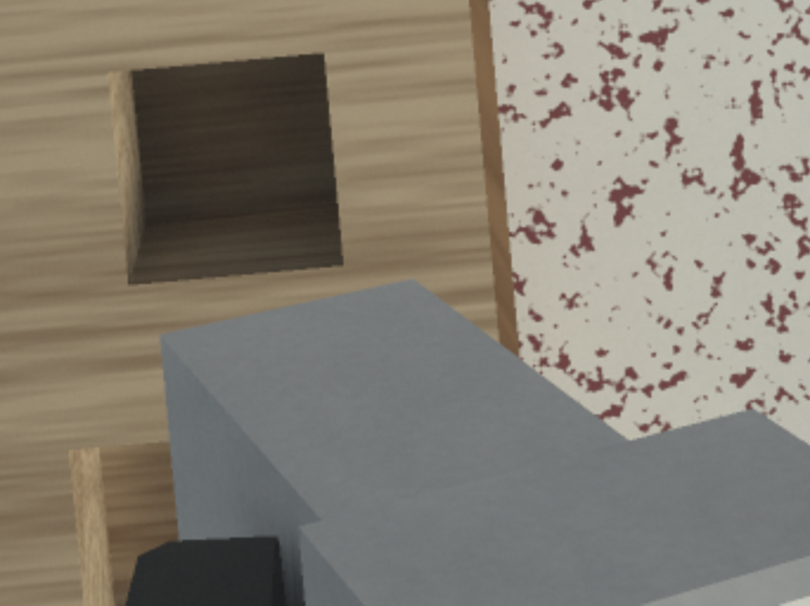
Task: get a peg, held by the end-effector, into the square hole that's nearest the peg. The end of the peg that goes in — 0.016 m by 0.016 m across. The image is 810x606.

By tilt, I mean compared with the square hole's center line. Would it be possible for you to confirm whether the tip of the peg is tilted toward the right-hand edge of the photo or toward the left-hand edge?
It is tilted toward the left-hand edge.

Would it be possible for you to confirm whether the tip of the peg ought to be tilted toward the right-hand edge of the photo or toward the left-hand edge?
It ought to be tilted toward the right-hand edge.

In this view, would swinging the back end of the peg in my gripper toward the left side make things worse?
No

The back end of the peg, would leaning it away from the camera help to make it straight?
Yes

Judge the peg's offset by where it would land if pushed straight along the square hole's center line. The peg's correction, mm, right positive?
-6.4 mm

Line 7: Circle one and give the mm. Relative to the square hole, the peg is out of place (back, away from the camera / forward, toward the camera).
Back, away from the camera, 6.5 mm

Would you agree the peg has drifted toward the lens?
No
